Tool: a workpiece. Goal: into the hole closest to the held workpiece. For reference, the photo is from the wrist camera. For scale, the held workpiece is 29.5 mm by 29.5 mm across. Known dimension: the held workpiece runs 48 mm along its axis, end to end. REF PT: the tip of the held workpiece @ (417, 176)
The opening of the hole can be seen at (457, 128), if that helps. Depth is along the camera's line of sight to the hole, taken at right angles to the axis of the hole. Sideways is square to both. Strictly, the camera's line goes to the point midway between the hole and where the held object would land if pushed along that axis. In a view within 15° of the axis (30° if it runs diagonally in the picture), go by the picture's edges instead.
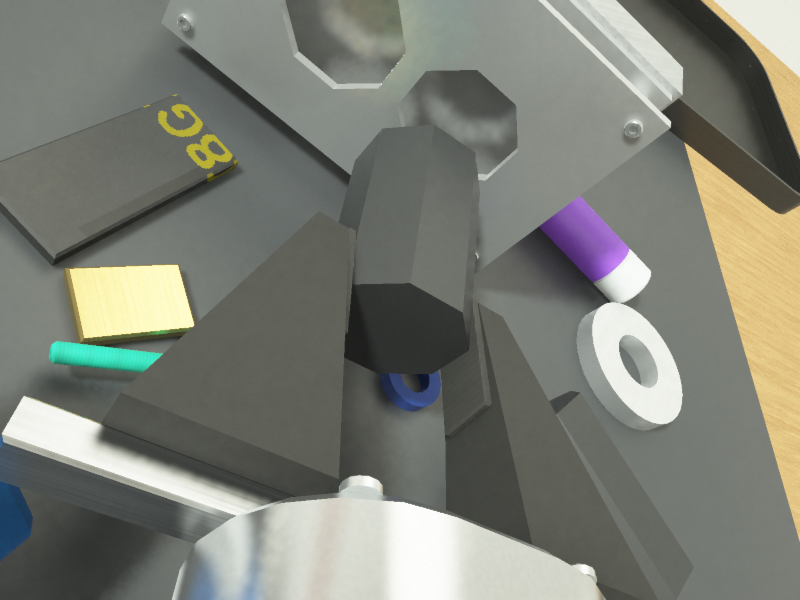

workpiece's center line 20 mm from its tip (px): (408, 233)
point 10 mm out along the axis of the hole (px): (447, 148)
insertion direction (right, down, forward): [0.31, -0.67, 0.67]
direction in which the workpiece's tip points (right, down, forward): [0.12, -0.77, 0.63]
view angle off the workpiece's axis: 40°
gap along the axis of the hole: 12 mm
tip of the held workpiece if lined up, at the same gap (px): (444, 154)
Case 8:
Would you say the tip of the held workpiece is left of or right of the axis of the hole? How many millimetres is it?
3 mm left
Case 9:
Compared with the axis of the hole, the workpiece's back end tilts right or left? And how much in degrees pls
12° right
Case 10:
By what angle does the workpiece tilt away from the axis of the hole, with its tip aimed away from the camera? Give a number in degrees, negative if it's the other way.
-1
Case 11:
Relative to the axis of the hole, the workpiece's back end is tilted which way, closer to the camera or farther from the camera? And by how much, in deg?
1° farther
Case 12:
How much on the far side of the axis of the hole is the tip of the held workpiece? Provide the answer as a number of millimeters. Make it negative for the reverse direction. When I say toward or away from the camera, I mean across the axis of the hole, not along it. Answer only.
9
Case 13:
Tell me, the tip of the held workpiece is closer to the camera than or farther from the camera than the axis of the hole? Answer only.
farther
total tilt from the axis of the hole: 12°
